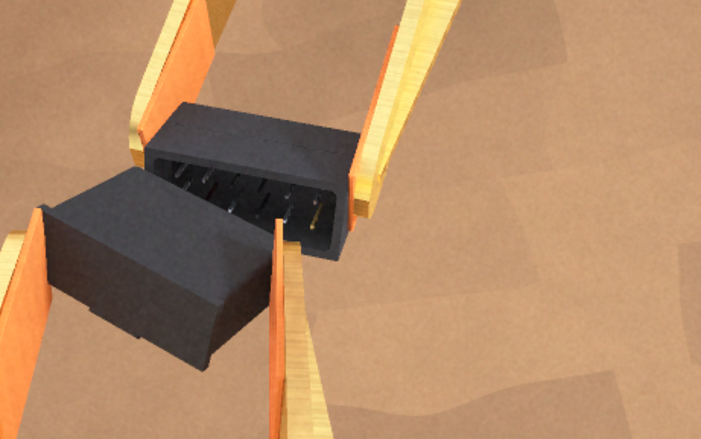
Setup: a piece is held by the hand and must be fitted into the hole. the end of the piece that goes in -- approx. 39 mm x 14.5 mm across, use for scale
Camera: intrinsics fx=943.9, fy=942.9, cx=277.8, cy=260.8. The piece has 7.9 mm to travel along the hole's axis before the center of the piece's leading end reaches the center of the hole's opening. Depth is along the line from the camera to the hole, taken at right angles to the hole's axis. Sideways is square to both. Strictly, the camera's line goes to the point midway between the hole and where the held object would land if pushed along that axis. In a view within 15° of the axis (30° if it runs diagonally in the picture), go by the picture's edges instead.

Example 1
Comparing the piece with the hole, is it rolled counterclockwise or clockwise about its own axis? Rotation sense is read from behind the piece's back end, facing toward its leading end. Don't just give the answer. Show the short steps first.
Across its leading end, its midline runs from (128,193) to (284,273)
Matched to the hole, that would run from (127,203) to (286,262)
So it's rolled about 8° clockwise
Answer: Clockwise

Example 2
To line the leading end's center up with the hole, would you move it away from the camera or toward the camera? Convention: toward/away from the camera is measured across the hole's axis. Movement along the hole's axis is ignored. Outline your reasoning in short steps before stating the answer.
Leading end at (204,232), hole at (242,204)
Gap along the axis ≈ 7.9 mm
Pushed straight in, it lands at (215,213)
Its miss has a component of 20.3 px away from the camera
Scale that way ≈ 3.89 px/mm
Offset = 20.3 / 3.89 = 5.2 mm
Answer: Toward

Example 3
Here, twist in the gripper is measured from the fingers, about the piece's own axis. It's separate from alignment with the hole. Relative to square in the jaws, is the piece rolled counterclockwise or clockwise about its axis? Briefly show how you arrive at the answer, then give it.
Across its leading end, its midline runs from (128,193) to (284,273)
Square in the fingers, that would run from (127,208) to (287,257)
So it's rolled about 11° clockwise
Answer: Clockwise

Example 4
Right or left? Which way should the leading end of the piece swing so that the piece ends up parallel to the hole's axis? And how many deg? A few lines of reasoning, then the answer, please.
Leading end at (204,232)
20 mm back along its center line: (146,270)
If it were straight, that would be at (171,286)
The difference has a component of 29.8 px left
At about 5.33 px/mm, that's 29.8 / 5.33 = 5.6 mm
Its back end leans asin(5.6 / 20) = 16° that way, so its leading end points right
Answer: Left, 16°

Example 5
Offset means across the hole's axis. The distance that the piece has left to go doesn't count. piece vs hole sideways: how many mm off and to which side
3.9 mm, left

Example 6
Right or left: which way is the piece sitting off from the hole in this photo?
left

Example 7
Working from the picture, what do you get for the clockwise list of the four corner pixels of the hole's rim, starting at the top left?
(153,156), (337,192), (330,252), (153,217)
